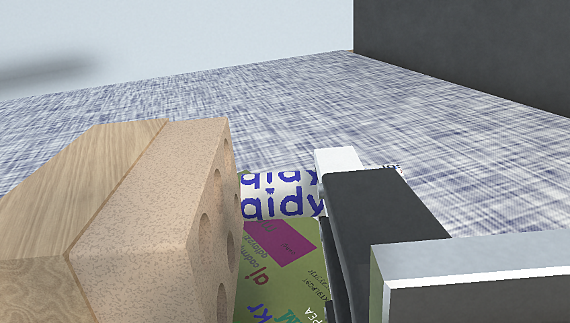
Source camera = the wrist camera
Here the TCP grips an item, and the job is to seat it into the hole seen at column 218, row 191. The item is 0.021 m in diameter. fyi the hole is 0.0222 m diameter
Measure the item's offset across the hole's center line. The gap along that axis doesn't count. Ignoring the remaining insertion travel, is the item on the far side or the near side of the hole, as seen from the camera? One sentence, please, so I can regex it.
It is on the near side.

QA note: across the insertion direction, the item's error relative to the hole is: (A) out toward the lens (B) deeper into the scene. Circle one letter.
A

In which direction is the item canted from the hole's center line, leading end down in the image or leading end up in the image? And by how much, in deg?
Up, 2 degrees

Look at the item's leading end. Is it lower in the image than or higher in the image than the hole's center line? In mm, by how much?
Lower, 4.0 mm
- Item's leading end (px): [242, 197]
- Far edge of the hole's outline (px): [223, 191]
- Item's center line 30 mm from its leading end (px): [309, 193]
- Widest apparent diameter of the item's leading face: 47 px
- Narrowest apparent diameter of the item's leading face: 6 px
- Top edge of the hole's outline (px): [217, 168]
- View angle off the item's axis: 83 degrees
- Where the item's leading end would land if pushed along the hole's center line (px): [213, 200]
